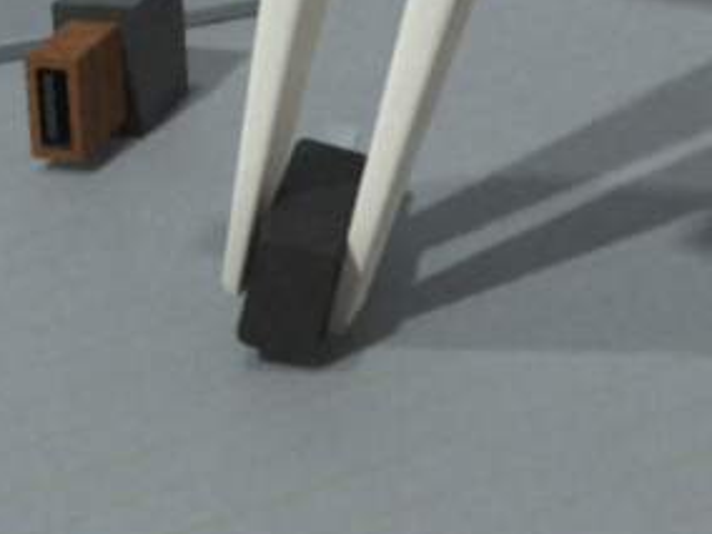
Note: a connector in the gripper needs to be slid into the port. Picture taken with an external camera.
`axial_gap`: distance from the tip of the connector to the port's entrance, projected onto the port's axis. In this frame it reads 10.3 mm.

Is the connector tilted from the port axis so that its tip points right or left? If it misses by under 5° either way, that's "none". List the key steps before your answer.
Tip at (334,163)
30 mm back along its center line: (303,251)
If it were straight, that would be at (265,249)
The difference has a component of 37.5 px right
At about 7.96 px/mm, that's 37.5 / 7.96 = 4.7 mm
Its tail end leans asin(4.7 / 30) = 9° that way, so its tip points left
So: Left

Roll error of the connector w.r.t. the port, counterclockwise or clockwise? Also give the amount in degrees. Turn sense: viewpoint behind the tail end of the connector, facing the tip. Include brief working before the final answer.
Across its tip, its midline runs from (317,158) to (350,167)
Matched to the port, that would run from (317,163) to (351,163)
So it's rolled about 16° clockwise
So: Clockwise, 16°
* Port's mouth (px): (53,109)
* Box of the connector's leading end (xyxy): [307, 118, 361, 207]
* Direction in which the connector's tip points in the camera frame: [0.28, -0.30, 0.91]
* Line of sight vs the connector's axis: 22°
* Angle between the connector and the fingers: 88°
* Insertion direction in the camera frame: [0.43, -0.30, 0.85]
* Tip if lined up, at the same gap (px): (26,133)
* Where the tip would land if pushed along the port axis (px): (355,136)
